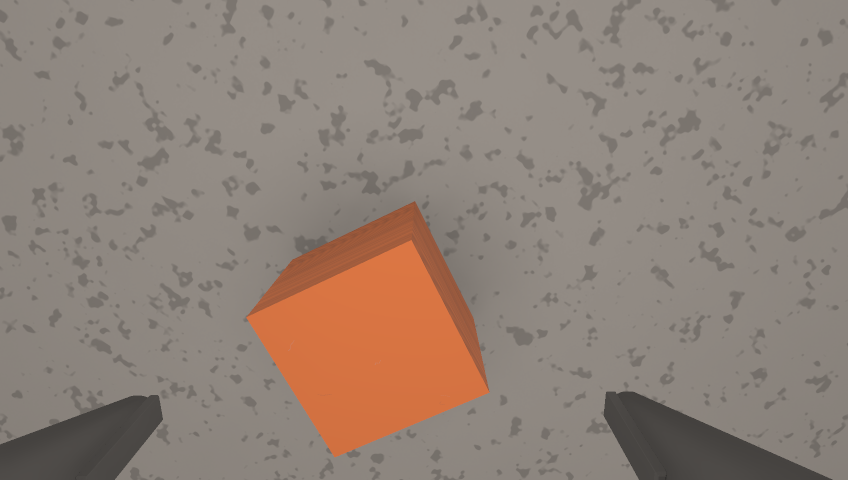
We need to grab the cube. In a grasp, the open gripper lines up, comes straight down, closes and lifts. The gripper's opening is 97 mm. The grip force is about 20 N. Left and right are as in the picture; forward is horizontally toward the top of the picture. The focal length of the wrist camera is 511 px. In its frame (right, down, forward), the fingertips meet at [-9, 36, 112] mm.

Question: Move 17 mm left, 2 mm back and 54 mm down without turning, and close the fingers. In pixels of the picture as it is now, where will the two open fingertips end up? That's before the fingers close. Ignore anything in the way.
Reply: [194, 312] and [495, 309]

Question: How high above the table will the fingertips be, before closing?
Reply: 20 mm

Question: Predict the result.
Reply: It's held firmly, and lifts cleanly.

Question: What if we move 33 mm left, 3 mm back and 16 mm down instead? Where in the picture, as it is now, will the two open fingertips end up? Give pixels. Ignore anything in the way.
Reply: [62, 379] and [448, 375]

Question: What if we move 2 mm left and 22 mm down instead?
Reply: [197, 356] and [569, 352]

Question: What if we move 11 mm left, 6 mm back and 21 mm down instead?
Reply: [165, 376] and [534, 373]

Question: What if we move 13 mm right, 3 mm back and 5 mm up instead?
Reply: [216, 432] and [673, 429]
